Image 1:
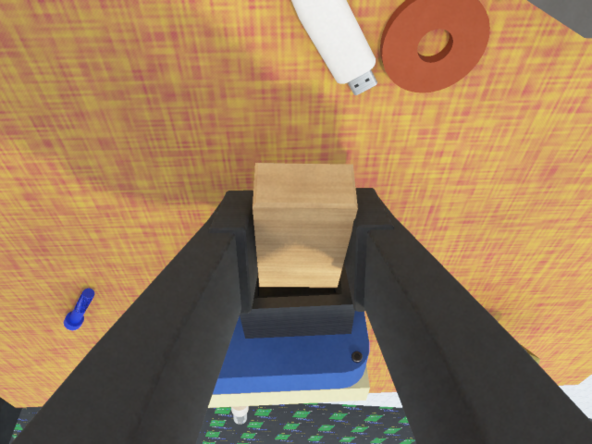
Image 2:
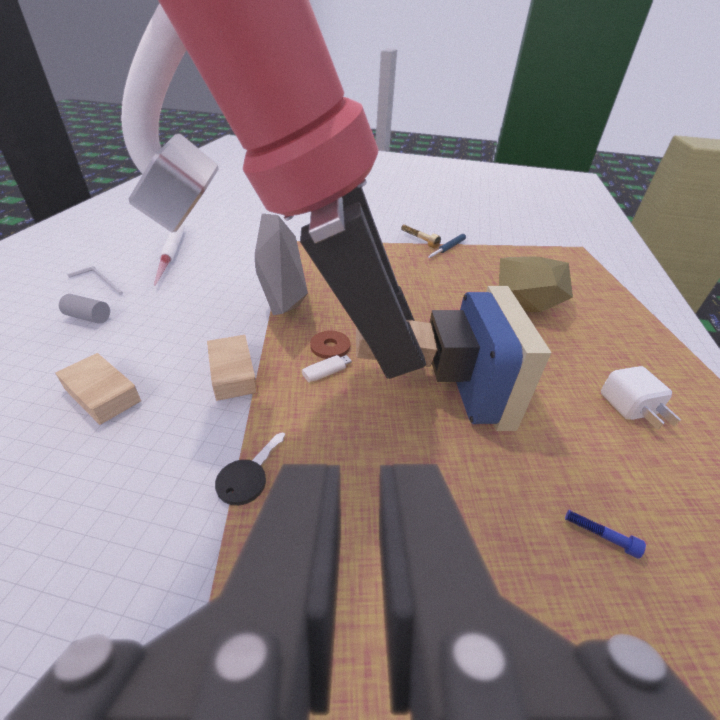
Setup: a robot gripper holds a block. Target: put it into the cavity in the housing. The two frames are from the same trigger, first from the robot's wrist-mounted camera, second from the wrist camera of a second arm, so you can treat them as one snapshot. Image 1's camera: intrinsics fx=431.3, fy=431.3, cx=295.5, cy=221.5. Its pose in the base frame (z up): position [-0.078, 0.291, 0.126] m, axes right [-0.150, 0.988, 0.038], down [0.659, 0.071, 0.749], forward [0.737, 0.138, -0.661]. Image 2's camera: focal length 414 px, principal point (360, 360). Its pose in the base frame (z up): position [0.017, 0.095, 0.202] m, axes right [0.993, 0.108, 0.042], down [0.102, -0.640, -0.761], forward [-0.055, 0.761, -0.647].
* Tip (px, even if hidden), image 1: (298, 268)
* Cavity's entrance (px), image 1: (295, 272)
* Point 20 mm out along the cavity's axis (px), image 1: (294, 238)
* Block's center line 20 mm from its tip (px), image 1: (300, 240)
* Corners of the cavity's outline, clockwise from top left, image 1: (257, 257), (331, 253), (336, 289), (256, 293)
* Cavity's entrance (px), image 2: (434, 345)
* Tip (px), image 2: (431, 345)
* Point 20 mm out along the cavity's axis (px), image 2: (404, 345)
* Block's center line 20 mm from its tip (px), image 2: (402, 341)
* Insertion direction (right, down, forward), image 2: [1.00, -0.01, 0.08]
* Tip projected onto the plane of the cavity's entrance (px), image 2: (434, 345)
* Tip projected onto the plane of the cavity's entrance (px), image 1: (298, 271)
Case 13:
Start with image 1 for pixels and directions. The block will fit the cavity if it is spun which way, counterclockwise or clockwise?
counterclockwise
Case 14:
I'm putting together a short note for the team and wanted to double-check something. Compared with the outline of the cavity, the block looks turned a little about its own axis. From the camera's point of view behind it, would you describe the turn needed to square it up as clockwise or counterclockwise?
Counterclockwise
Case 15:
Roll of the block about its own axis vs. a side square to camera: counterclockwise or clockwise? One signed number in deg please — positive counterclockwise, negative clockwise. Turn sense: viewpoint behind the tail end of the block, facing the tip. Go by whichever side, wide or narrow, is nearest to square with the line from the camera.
5
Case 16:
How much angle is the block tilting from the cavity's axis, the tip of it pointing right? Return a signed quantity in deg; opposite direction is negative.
-3
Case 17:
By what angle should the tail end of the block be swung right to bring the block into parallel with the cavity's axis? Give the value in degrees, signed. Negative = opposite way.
-3
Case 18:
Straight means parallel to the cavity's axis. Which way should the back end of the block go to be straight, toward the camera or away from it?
Away from the camera, by 8°.
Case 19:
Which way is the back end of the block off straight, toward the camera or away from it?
Toward the camera, by 8°.
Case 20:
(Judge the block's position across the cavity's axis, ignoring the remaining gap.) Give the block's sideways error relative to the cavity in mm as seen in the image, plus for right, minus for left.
+1.0 mm
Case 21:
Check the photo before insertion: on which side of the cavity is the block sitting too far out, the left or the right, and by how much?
The right, 1.0 mm
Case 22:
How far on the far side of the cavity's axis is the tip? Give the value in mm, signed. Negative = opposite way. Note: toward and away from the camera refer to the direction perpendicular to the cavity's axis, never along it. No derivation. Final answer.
0.5
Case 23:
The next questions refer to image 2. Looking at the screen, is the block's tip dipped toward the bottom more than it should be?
Yes
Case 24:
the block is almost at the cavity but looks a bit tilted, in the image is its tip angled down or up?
its tip is angled down.
